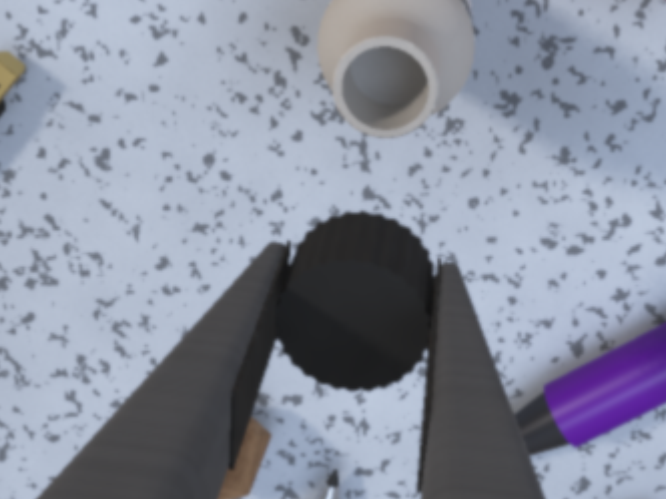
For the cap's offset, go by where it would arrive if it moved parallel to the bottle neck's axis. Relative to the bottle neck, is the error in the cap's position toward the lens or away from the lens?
Away from the lens
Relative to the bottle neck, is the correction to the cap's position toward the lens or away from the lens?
Toward the lens
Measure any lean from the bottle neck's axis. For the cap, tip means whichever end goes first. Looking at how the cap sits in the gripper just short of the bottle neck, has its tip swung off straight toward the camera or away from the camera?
Its tip has swung 5° toward the camera.
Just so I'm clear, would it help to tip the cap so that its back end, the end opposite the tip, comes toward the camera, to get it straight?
Yes
